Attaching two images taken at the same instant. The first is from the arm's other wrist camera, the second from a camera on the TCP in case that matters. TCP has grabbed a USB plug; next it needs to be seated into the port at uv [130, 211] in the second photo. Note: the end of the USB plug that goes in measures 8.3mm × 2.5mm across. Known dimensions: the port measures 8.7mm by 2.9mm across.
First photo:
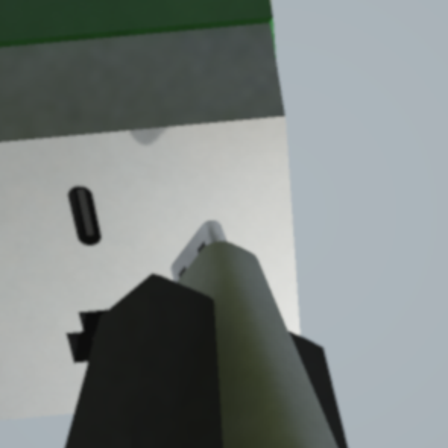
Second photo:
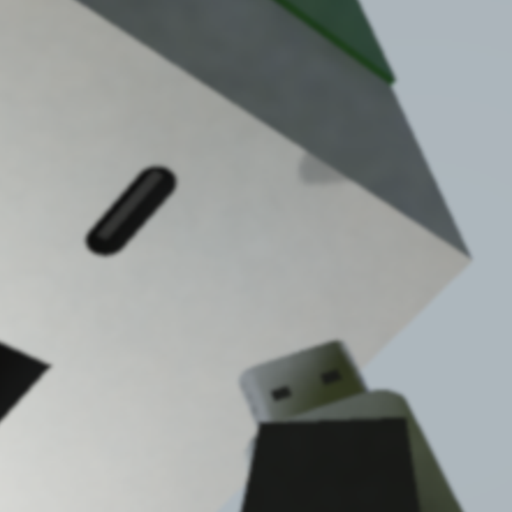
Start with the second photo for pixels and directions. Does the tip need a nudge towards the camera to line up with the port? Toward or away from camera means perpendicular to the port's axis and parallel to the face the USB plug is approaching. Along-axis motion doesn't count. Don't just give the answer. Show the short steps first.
The second photo: tip at (292, 362), port at (130, 211)
The first photo: tip at (195, 247), port at (84, 216)
Let g be the gap along the axis, d the offset away from the second photo's camera, and s the offset to the right in the second photo
s ≈ 8.6 mm
In the second photo it looks 12.3 mm out along the axis: 0.58 g + 0.81 d - 0.06 s = 12.3
In the first photo it looks 12.5 mm across the axis (right is positive): 0.92 d + 0.38 s = 12.5
Solving: g = 8.1 mm, d = 10.0 mm
Final answer: Yes
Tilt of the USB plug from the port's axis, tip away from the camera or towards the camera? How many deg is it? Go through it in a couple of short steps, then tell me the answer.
If it were straight, the USB plug would be seen about 43° from end-on
It's seen about 52° from end-on
Its rear end leans 52 - 43 = 9° away from the camera, so its tip points towards the camera
Final answer: Towards, 9 deg
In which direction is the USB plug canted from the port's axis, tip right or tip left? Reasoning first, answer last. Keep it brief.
Tip at (292, 362)
10 mm back along its center line: (340, 468)
If it were straight, that would be at (320, 460)
The difference has a component of 18.7 px right
At about 15.02 px/mm, that's 18.7 / 15.02 = 1.2 mm
Its rear end leans asin(1.2 / 10) = 7° that way, so its tip points left
Final answer: Left
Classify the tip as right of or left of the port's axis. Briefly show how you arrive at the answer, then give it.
Tip at (292, 362), port at (130, 211)
Gap along the axis ≈ 8.1 mm
Pushed straight in, it lands at (272, 292)
Its miss has a component of 119.6 px right
Scale that way ≈ 13.85 px/mm
Offset = 119.6 / 13.85 = 8.6 mm
Final answer: Right
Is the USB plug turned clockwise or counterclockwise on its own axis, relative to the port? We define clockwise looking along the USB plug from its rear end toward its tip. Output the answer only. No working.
Clockwise
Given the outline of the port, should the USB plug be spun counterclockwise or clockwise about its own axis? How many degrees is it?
Counterclockwise, 41 deg
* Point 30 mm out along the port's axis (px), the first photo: (51, 401)
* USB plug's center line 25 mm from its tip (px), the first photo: (248, 405)
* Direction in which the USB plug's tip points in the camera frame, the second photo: [-0.38, -0.70, 0.60]
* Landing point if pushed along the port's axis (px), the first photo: (195, 206)
